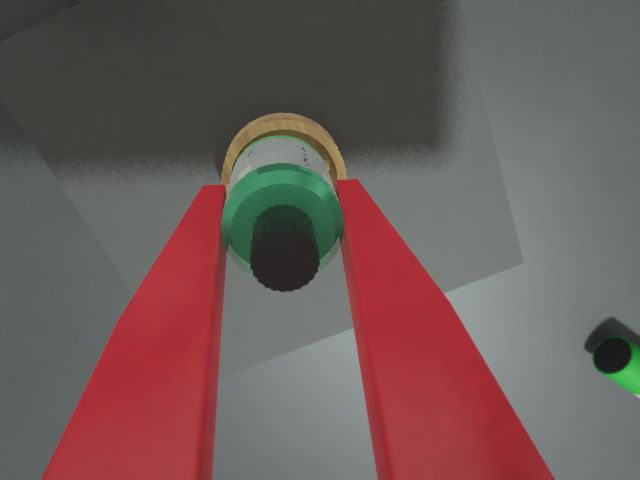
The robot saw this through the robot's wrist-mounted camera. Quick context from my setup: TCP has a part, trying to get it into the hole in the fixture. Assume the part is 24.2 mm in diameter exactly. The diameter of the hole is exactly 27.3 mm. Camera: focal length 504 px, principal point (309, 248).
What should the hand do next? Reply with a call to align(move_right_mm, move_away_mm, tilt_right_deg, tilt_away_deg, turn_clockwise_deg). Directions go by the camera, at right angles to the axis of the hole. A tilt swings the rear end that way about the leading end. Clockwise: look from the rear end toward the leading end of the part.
align(1.0, 1.1, 0, 0, 0)
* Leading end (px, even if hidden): (280, 181)
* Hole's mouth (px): (284, 183)
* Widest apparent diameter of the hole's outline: 107 px
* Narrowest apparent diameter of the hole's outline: 102 px
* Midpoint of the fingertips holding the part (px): (281, 195)
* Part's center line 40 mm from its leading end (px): (284, 252)
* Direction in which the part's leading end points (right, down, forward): [-0.07, -0.44, 0.90]
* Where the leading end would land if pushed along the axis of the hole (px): (280, 179)
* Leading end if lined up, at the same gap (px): (284, 185)
